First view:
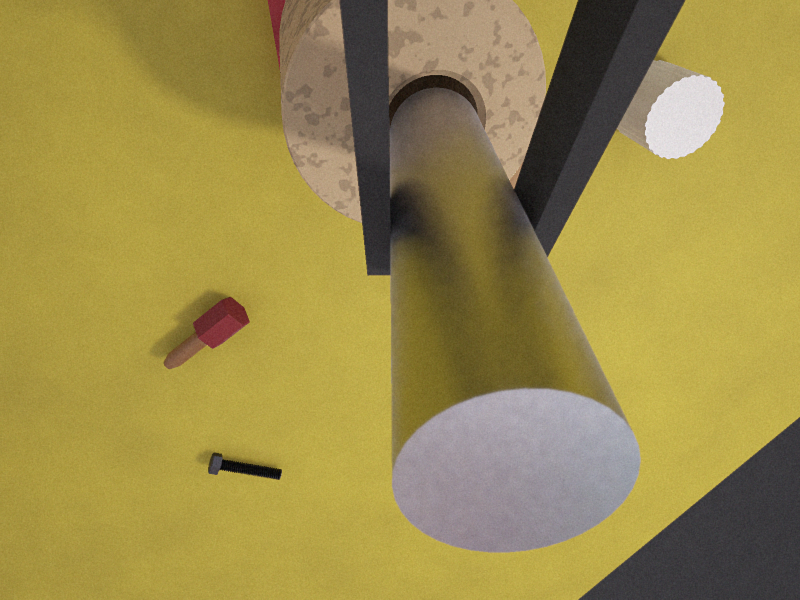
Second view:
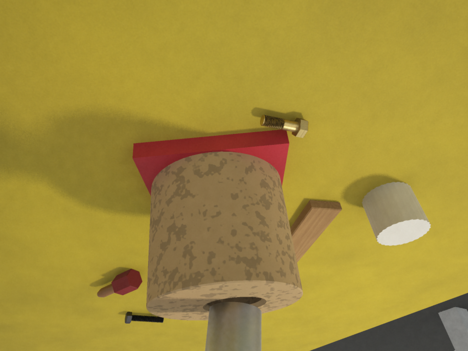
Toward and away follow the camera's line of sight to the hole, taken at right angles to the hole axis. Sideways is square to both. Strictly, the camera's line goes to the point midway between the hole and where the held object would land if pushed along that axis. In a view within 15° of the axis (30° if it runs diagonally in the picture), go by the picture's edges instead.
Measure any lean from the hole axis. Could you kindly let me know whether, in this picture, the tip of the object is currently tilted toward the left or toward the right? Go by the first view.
The tip is tilted toward the right.
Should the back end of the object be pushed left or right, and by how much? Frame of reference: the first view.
Right, 4°
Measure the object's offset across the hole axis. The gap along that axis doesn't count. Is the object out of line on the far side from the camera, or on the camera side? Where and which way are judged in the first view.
On the far side from the camera, 1 mm.
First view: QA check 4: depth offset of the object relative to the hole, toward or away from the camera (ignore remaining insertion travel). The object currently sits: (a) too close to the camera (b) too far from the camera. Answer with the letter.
b
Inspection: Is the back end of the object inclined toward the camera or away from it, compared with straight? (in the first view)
The back end is inclined 11° toward the camera.
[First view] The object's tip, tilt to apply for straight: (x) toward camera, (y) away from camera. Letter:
x
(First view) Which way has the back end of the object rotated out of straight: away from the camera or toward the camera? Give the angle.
Toward the camera, 11°
